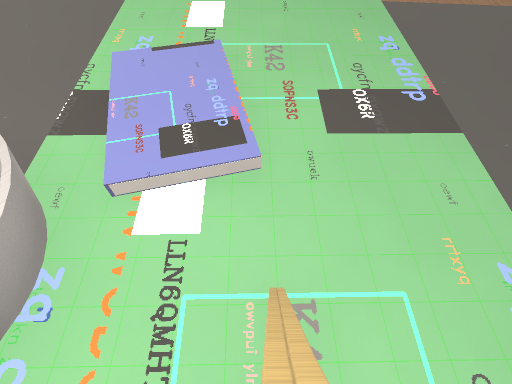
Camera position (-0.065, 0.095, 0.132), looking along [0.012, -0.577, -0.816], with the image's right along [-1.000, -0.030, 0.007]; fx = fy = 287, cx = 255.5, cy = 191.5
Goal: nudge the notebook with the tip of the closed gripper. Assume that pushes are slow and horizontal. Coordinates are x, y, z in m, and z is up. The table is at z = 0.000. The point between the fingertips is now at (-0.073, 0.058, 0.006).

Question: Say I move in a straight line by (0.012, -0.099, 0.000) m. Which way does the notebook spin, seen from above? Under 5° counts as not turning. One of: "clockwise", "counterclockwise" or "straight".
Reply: counterclockwise
